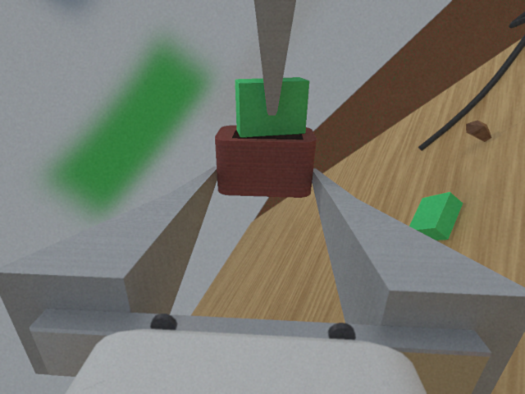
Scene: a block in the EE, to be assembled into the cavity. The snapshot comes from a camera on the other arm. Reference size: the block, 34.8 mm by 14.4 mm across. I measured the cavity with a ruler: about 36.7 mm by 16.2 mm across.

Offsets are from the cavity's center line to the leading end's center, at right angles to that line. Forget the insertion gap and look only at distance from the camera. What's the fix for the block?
Move it toward the camera.
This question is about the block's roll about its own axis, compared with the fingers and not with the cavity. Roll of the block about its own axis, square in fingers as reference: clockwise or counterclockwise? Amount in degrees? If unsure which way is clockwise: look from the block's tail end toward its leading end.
Counterclockwise, 12°
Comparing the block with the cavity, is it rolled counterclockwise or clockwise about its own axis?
Counterclockwise
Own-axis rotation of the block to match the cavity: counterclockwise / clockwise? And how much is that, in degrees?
Clockwise, 14°
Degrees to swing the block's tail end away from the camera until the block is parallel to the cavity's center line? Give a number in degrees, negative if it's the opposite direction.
1
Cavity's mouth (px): (267, 134)
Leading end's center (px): (270, 131)
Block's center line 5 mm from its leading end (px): (270, 122)
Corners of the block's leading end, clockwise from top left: (236, 130), (297, 126), (305, 133), (240, 137)
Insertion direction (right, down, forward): [0.00, 0.89, 0.46]
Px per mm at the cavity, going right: 1.9
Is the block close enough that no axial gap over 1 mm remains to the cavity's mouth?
Yes
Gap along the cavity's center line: 0.7 mm
